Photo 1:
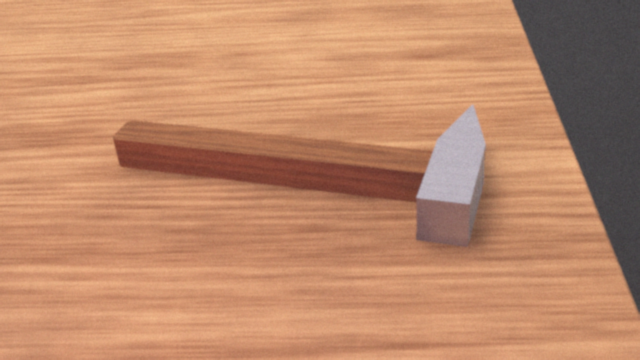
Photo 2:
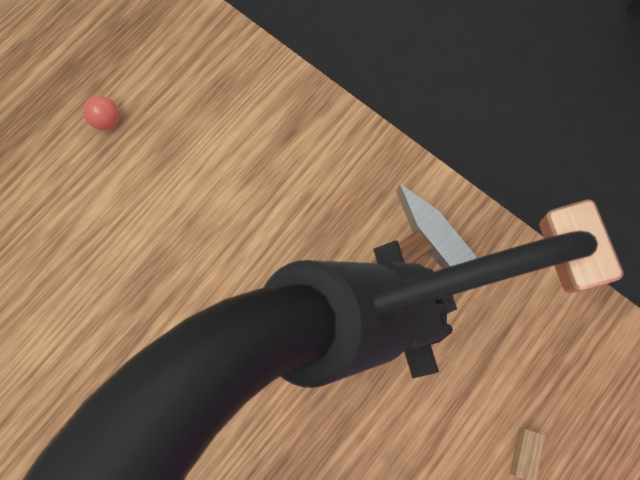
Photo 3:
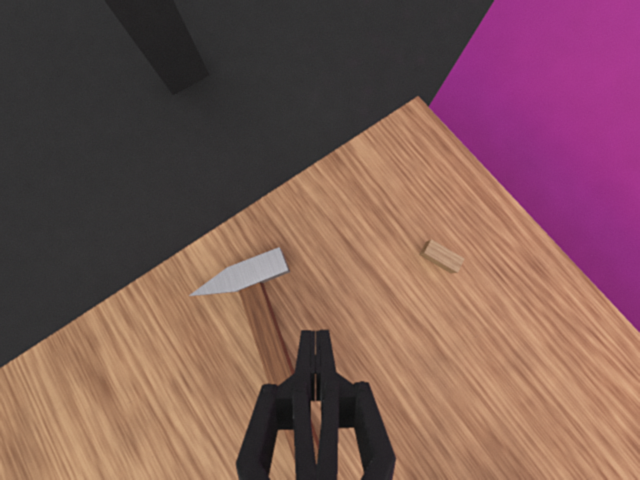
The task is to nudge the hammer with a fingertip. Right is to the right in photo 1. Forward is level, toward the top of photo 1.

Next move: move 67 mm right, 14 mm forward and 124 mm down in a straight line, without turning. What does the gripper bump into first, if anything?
Nothing
